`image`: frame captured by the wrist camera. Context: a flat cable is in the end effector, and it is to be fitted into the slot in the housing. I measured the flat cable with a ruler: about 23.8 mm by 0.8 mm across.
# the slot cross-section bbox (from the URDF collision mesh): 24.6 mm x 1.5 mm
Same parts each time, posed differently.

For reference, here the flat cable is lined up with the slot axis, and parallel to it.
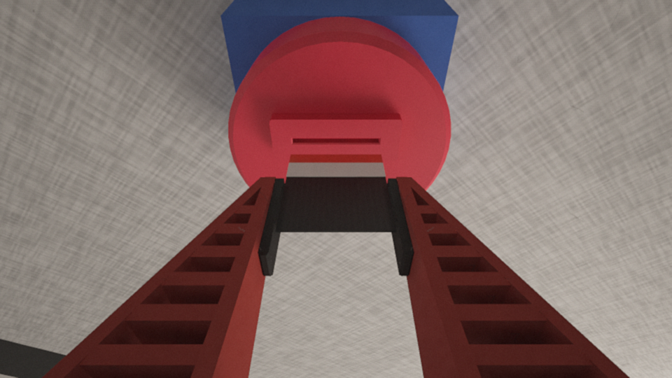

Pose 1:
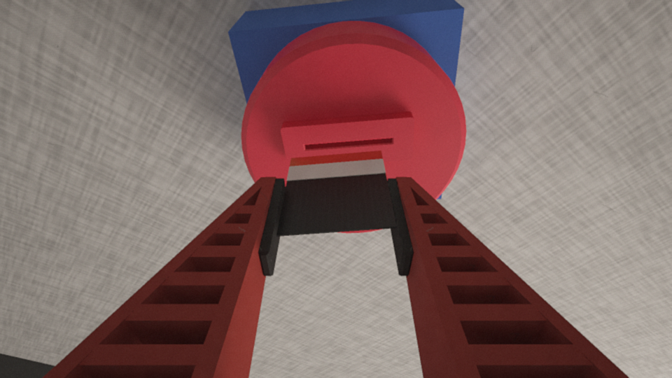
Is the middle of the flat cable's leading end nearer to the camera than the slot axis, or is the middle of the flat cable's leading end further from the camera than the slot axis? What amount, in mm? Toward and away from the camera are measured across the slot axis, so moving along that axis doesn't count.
0.2 mm nearer
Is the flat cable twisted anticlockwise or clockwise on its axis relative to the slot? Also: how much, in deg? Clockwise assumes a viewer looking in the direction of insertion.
0°
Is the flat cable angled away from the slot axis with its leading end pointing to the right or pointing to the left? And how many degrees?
1° left
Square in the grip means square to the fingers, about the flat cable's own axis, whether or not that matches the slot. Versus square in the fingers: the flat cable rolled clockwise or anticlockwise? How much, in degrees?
6° anticlockwise
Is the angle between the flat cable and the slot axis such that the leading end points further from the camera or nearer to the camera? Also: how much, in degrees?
2° nearer
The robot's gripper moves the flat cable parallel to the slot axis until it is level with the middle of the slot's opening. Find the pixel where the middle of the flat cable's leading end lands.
(336, 143)

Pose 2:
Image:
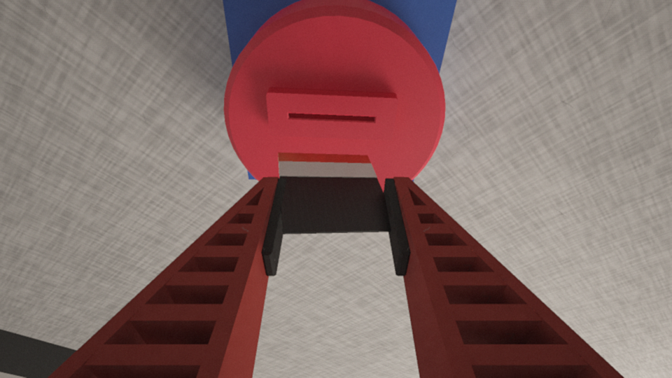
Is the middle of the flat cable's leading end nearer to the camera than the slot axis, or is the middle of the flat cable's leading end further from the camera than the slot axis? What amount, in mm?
4.7 mm further
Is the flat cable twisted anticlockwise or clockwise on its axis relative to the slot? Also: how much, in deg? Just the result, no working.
6° clockwise
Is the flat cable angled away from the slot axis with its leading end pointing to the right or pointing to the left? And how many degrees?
10° left
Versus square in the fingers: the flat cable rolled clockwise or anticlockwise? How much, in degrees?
8° clockwise
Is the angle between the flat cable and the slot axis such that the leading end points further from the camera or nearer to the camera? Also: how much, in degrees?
1° nearer
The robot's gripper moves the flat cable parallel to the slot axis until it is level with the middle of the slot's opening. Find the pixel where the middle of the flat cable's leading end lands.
(325, 132)
